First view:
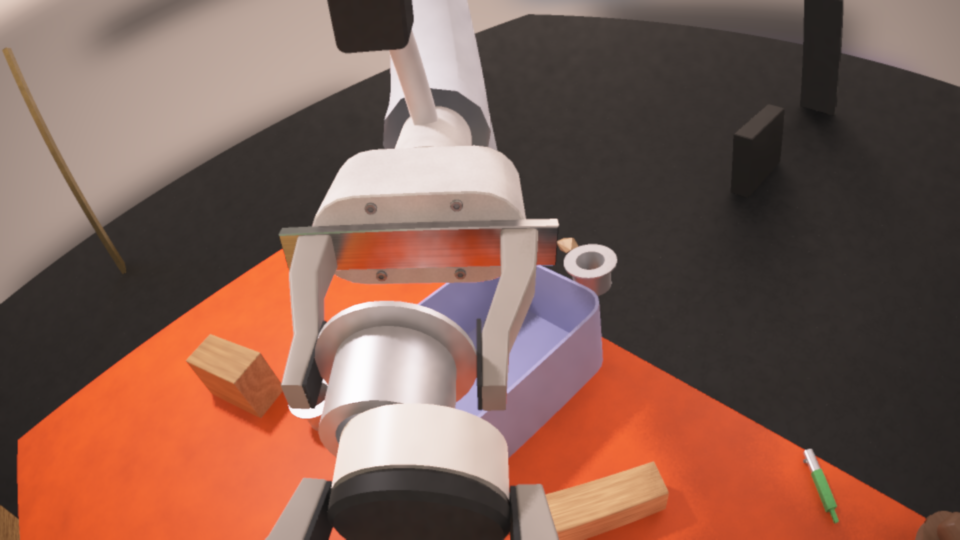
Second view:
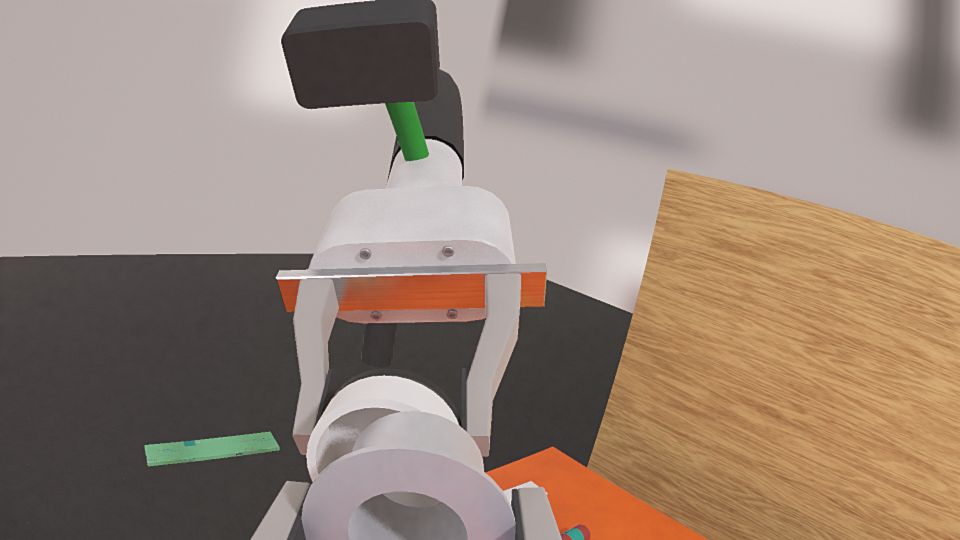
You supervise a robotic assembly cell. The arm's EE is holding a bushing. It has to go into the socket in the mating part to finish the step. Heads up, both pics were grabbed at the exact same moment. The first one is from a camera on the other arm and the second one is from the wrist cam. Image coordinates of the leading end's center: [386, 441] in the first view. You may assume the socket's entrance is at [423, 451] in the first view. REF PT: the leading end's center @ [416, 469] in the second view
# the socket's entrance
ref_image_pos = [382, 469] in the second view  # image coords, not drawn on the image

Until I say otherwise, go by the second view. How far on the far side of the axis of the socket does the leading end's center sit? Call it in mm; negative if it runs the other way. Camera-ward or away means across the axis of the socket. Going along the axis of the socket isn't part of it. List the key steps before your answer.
The second view: leading end at [416, 469], socket at [382, 469]
The first view: leading end at [386, 441], socket at [423, 451]
Let g be the gap along the axis, d the offset away from the second view's camera, and s the offset to the right in the second view
s ≈ 9.3 mm
In the second view it looks -2.7 mm out along the axis: 0.55 g + 0.83 d - 0.05 s = -2.7
In the first view it looks 1.6 mm out along the axis: 0.87 g - 0.46 d - 0.19 s = 1.6
Solving: g = 1.8 mm, d = -3.9 mm
Final answer: -3.9

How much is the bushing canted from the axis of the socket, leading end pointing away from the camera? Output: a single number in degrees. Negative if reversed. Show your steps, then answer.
If it were straight, the bushing would be seen about 33° from end-on
It's seen about 35° from end-on
Its back end leans 35 - 33 = 2° away from the camera, so its leading end points toward the camera
Final answer: -2

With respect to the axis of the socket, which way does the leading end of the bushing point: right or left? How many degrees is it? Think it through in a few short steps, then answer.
Leading end at [416, 469]
20 mm back along its center line: [410, 514]
If it were straight, that would be at [409, 511]
The difference has a component of 2.0 px right
At about 4.14 px/mm, that's 2.0 / 4.14 = 0.5 mm
Its back end leans asin(0.5 / 20) = 1° that way, so its leading end points left
Final answer: 1° left

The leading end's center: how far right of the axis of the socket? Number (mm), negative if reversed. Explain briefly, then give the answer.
Leading end at [416, 469], socket at [382, 469]
Gap along the axis ≈ 1.8 mm
Pushed straight in, it lands at [417, 465]
Its miss has a component of 33.5 px right
Scale that way ≈ 3.58 px/mm
Offset = 33.5 / 3.58 = 9.4 mm
Final answer: 9.4
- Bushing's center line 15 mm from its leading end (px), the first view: [391, 398]
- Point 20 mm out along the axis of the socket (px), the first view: [428, 391]
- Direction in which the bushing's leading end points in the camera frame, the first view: [0.01, 0.63, -0.77]
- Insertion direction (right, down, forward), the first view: [0.00, 0.66, -0.75]
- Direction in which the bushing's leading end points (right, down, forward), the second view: [-0.03, -0.24, 0.97]
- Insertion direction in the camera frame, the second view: [-0.01, -0.20, 0.98]
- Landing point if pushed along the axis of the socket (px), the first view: [385, 447]

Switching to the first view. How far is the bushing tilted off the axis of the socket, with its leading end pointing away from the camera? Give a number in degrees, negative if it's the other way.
-2

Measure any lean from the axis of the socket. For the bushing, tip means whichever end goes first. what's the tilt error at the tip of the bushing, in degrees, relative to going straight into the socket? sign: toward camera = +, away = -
+2°
